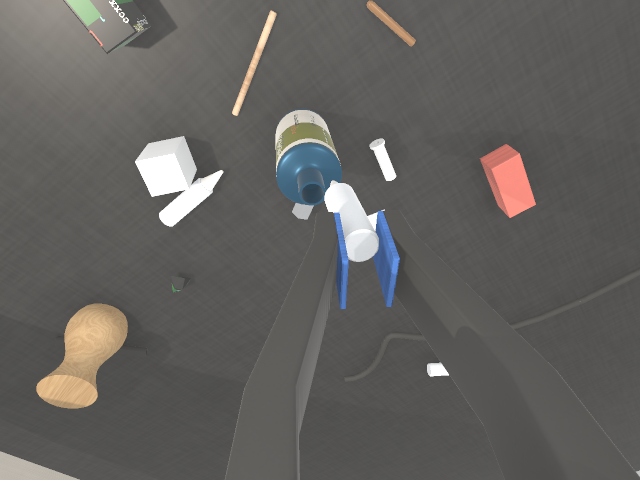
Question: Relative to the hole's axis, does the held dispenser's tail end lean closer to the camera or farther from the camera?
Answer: closer

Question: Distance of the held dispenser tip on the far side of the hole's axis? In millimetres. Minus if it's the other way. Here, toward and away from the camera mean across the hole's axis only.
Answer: -8.1

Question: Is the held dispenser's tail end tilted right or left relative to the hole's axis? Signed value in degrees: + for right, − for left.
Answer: 3

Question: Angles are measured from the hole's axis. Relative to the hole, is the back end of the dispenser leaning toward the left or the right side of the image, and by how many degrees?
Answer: Toward the right side, 3 degrees

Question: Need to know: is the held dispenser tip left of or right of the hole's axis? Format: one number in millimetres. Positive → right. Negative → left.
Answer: 12.2

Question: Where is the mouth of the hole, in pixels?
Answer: [312, 193]

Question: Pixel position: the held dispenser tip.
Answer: [333, 182]

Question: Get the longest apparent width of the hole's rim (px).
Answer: 22 px

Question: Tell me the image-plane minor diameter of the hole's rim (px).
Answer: 20 px

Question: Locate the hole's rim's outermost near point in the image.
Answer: [310, 184]

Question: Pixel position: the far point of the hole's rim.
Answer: [314, 203]

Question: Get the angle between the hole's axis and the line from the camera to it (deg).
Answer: 28°

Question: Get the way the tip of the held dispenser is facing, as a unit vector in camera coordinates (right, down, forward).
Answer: [-0.14, -0.51, 0.85]

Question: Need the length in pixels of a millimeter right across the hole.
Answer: 1.8

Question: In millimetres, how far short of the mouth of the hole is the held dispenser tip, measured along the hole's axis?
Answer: 8.1 mm

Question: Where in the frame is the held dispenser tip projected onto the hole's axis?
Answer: [313, 200]

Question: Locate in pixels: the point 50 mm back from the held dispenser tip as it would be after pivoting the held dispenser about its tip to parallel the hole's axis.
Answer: [347, 234]

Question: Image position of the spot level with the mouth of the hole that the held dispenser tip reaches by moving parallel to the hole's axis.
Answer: [331, 175]
